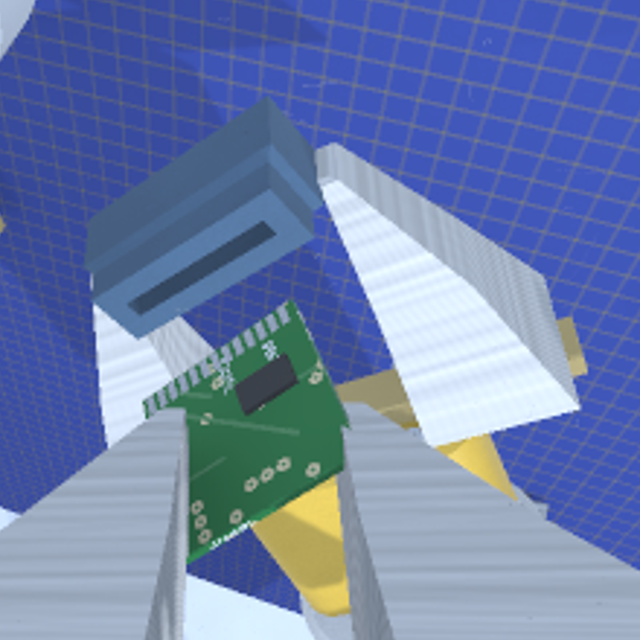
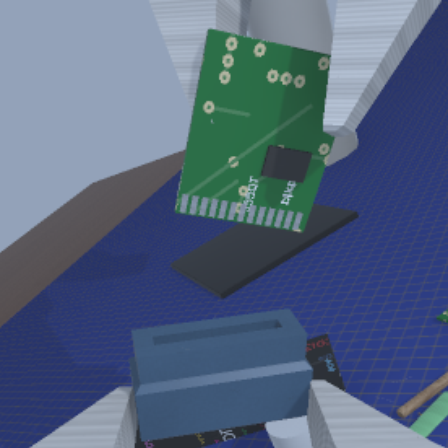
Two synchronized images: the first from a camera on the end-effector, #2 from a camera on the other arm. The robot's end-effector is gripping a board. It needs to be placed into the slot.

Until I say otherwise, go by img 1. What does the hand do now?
Swing the board's rear end 13 deg left and 7 deg away from the camera, pivoting on its leading end. Turn it 4 deg counterclockwise, as seen from its rear end. Shift the board 3.1 mm left and 5.2 mm away from the camera. Then push it straight in.
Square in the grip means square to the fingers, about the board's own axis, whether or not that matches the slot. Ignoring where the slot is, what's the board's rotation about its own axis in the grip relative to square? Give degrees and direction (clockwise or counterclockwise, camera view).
31° counterclockwise
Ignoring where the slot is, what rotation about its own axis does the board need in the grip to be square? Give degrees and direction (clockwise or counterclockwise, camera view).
31° clockwise
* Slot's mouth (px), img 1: x=198, y=270
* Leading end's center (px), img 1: x=217, y=353
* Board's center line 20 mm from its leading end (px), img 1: x=249, y=447
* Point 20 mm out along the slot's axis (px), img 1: x=196, y=357
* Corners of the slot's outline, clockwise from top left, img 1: x=125, y=304, x=263, y=220, x=277, y=234, x=139, y=316
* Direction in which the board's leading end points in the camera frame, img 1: [-0.17, -0.69, 0.70]
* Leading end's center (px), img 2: x=239, y=221
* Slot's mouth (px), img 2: x=217, y=332
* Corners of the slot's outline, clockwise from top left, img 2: x=152, y=336, x=277, y=319, x=282, y=327, x=154, y=345
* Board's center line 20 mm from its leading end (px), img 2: x=267, y=116
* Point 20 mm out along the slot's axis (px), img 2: x=215, y=247
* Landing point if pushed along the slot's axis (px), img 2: x=239, y=324
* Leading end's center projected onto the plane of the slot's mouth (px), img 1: x=217, y=247
